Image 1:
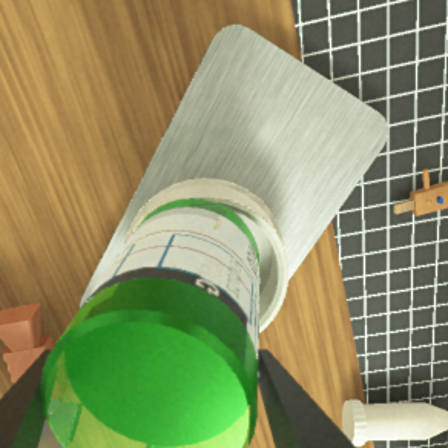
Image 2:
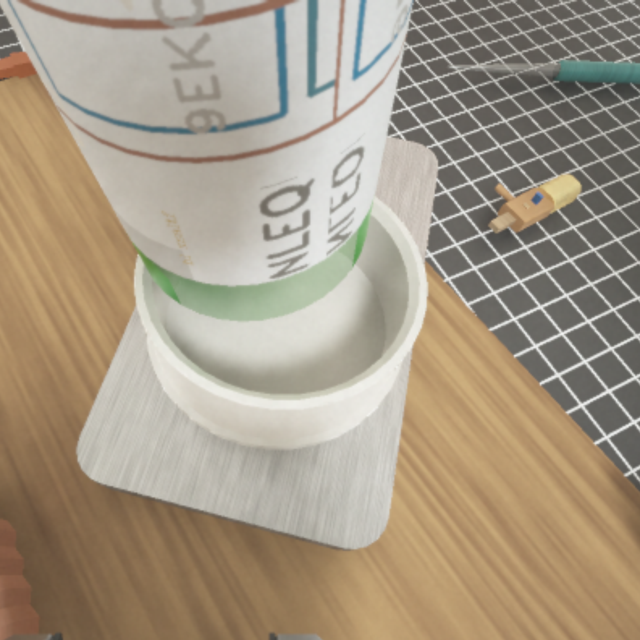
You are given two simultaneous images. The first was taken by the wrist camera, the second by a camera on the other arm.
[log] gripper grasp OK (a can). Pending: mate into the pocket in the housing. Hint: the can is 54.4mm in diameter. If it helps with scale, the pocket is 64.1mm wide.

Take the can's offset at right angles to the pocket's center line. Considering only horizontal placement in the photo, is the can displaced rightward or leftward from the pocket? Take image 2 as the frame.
It's displaced leftward.
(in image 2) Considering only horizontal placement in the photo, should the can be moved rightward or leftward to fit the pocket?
It should be moved rightward.
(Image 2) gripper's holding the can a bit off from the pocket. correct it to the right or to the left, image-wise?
to the right
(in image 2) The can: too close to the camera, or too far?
Too far
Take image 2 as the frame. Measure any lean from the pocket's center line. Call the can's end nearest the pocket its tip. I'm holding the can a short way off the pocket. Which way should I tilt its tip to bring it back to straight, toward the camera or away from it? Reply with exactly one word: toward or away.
toward
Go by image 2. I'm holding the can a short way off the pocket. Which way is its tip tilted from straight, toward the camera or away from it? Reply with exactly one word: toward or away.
away
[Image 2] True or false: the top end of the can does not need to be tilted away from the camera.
False
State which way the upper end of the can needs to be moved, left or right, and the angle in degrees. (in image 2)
Right, 6 degrees
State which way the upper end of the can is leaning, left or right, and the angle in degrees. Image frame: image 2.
Left, 6 degrees
